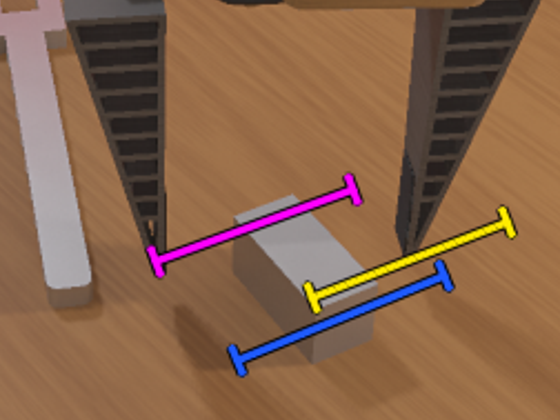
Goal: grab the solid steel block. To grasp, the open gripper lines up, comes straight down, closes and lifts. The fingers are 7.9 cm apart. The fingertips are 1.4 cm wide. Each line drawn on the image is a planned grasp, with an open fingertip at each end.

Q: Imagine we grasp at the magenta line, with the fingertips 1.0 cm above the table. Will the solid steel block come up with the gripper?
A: No.
